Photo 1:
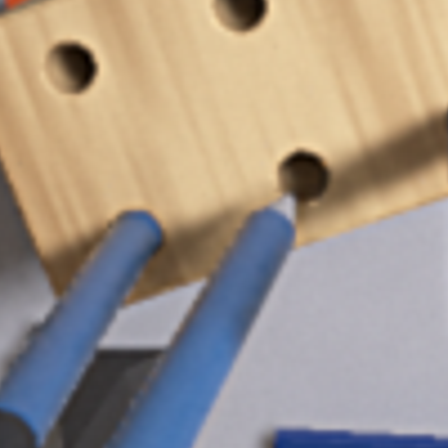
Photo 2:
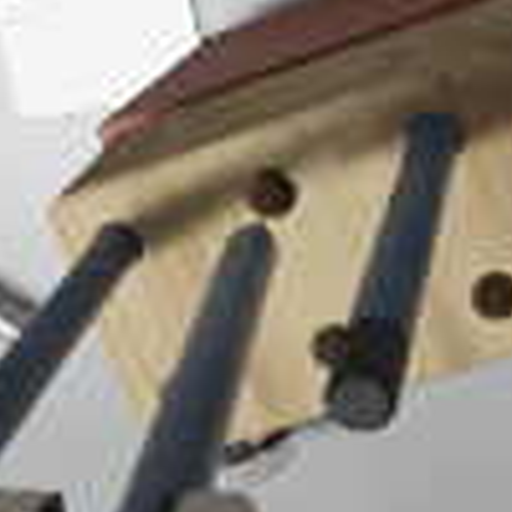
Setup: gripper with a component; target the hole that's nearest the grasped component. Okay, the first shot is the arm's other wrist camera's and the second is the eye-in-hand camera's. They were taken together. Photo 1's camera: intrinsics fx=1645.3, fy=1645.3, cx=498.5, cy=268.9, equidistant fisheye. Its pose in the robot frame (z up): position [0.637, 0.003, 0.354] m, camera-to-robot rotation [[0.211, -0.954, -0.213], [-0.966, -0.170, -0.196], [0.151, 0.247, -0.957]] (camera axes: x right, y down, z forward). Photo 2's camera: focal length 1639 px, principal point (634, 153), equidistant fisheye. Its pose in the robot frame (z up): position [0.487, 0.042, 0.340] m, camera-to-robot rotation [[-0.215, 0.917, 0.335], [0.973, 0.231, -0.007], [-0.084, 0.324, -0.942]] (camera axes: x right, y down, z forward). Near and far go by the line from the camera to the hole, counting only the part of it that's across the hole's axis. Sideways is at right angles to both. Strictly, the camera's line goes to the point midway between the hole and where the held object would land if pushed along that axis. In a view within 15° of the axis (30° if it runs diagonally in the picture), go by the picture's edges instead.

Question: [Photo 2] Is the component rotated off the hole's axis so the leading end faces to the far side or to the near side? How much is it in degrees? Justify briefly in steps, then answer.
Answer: If it were straight, the component would be seen about 22° from end-on
It's seen about 15° from end-on
Its back end leans 22 - 15 = 7° to the near side, so its leading end points to the far side
=> 7 degrees to the far side

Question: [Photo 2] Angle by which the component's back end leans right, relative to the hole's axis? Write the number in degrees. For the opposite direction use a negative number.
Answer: 2
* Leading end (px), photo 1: (291, 193)
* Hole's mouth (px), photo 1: (302, 177)
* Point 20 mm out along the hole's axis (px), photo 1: (290, 211)
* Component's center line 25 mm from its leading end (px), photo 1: (256, 254)
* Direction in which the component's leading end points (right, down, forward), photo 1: [0.07, -0.37, 0.93]
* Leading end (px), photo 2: (262, 220)
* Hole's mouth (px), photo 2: (272, 193)
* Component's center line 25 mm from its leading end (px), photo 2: (247, 265)
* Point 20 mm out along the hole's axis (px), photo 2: (248, 236)
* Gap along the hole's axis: 11.6 mm
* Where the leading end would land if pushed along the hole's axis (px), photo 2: (276, 196)
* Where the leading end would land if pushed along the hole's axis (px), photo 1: (297, 174)

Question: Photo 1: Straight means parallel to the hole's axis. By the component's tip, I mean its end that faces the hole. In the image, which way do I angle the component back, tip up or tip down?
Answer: Tip down

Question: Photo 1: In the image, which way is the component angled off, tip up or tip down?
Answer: Tip up
